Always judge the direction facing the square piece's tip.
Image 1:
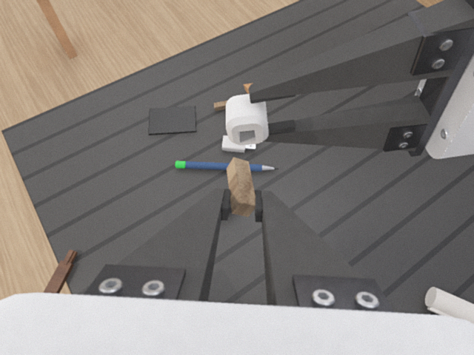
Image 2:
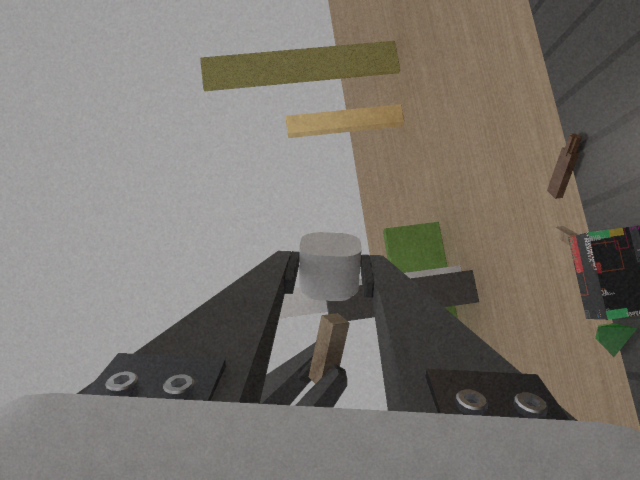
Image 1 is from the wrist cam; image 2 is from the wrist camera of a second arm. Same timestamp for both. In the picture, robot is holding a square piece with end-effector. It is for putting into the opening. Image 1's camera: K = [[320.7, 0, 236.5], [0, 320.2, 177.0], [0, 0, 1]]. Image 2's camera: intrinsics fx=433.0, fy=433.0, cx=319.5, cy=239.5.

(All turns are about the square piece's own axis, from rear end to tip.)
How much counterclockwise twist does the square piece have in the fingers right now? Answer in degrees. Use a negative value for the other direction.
25
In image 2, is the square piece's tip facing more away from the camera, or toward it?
Toward
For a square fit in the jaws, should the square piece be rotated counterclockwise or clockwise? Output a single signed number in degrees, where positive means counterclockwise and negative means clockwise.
-25
